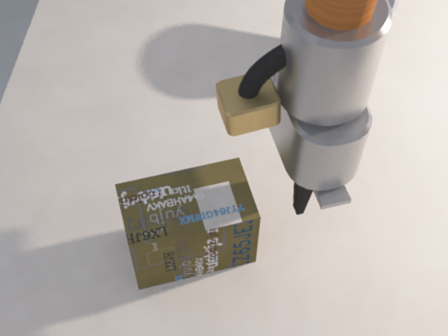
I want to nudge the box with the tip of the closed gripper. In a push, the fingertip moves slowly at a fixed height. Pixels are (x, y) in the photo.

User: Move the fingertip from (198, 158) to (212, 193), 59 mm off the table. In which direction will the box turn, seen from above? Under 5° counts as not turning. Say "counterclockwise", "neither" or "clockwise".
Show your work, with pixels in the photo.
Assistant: In the photo, it goes mostly down.
The center of mass is at (188, 224). Projected to the push's height, it's at (187, 212).
The push's line passes right of the center of mass.
Pushing down, right of the center of mass, turns it clockwise.
Answer: clockwise
